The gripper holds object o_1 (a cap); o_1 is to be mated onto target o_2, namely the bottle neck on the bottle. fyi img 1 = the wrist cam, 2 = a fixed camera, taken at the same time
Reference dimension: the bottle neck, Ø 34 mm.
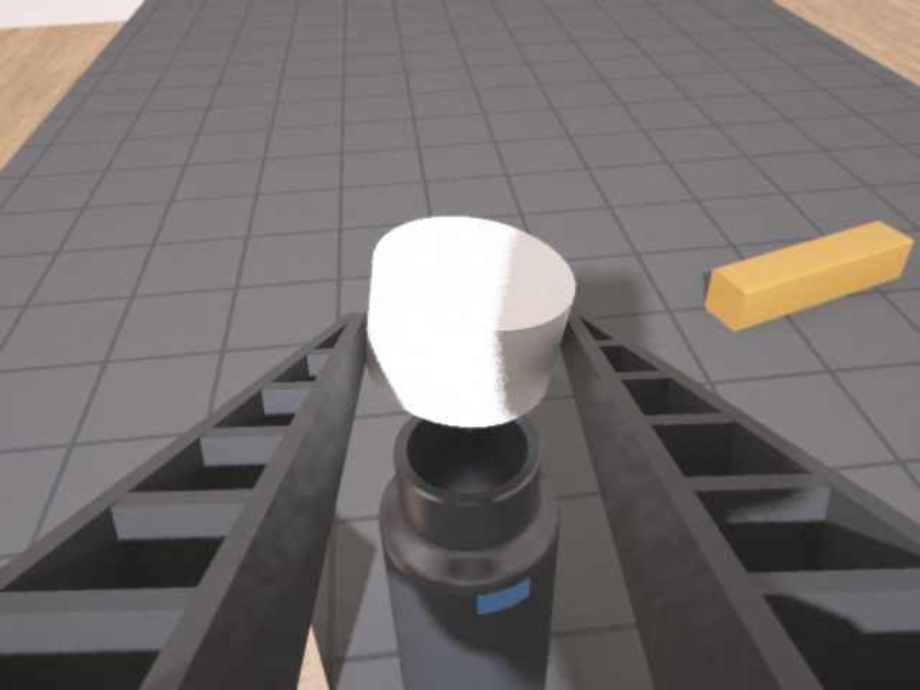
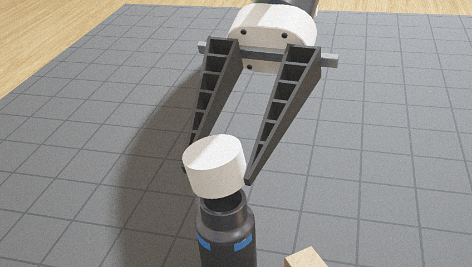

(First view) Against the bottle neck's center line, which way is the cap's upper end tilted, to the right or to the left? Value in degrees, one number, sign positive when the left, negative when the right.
-10
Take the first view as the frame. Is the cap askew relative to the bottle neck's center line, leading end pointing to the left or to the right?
Left
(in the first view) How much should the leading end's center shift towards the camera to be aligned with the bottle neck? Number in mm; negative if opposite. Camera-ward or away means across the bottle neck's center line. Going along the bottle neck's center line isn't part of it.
4.2
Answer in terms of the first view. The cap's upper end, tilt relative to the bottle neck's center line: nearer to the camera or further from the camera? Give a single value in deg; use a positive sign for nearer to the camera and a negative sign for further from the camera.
0
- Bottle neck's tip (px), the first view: [467, 446]
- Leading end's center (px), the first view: [457, 361]
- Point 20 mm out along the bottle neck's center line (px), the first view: [465, 380]
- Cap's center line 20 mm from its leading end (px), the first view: [472, 285]
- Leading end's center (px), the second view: [220, 179]
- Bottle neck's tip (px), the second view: [222, 198]
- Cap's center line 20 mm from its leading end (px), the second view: [213, 156]
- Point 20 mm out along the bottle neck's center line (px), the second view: [220, 177]
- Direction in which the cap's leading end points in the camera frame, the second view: [0.21, 0.83, 0.52]
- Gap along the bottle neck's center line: 21.7 mm
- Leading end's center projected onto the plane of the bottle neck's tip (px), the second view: [222, 202]
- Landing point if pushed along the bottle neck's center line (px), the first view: [460, 433]
